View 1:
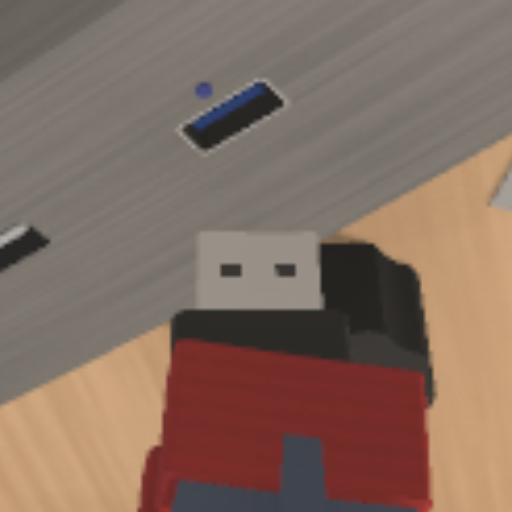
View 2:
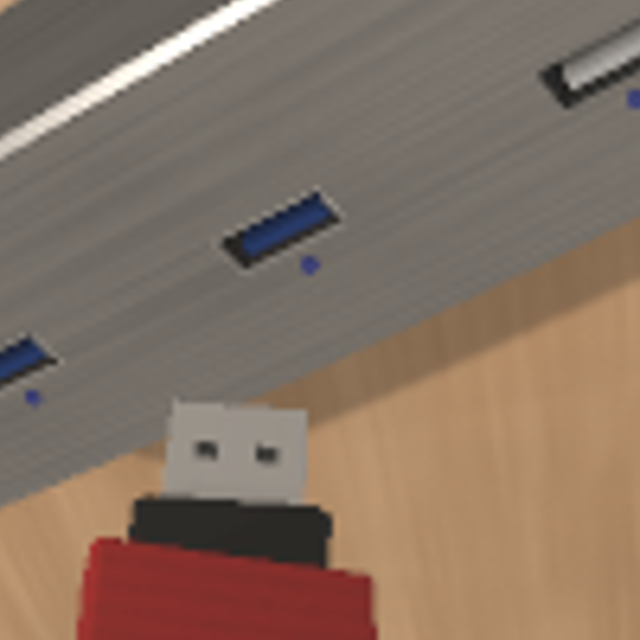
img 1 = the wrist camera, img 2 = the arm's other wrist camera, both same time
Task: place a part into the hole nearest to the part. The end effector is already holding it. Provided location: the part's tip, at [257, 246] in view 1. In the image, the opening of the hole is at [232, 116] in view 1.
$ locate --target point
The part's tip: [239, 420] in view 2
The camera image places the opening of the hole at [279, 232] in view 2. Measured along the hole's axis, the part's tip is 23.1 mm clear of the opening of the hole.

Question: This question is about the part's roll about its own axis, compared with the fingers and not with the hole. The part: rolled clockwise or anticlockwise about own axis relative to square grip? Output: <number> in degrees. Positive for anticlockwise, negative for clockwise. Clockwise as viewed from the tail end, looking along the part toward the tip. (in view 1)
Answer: 10
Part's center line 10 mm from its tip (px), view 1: [258, 318]
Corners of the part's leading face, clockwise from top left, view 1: [197, 230], [317, 230], [315, 261], [198, 260]
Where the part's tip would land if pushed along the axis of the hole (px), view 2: [254, 246]
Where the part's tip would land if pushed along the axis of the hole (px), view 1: [254, 102]

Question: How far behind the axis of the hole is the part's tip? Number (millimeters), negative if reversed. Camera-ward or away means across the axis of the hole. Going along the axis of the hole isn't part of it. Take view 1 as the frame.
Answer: -2

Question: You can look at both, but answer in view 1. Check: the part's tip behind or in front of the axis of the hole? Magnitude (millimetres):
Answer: In front, 2 mm

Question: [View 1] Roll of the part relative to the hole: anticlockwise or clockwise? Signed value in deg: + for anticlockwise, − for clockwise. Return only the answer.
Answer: -39

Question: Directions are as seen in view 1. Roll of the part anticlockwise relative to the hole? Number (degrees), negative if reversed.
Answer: -39

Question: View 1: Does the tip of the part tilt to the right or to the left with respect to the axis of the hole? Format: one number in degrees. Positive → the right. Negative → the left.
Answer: 0
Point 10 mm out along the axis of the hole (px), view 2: [275, 303]
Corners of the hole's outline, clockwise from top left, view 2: [215, 242], [316, 190], [344, 221], [244, 271]
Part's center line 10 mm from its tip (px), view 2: [232, 507]
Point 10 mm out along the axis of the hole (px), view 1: [232, 174]
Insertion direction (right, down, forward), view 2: [0.05, -0.56, 0.83]

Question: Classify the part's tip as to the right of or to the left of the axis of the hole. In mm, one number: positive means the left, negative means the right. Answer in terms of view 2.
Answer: 2

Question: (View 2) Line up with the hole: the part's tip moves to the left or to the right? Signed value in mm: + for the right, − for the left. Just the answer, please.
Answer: 2

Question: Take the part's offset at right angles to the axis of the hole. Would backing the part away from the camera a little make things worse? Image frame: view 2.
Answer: Yes

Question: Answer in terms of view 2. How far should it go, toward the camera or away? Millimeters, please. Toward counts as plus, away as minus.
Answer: +2 mm

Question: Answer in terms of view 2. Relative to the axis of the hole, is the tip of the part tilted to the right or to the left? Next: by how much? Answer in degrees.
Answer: 0 degrees
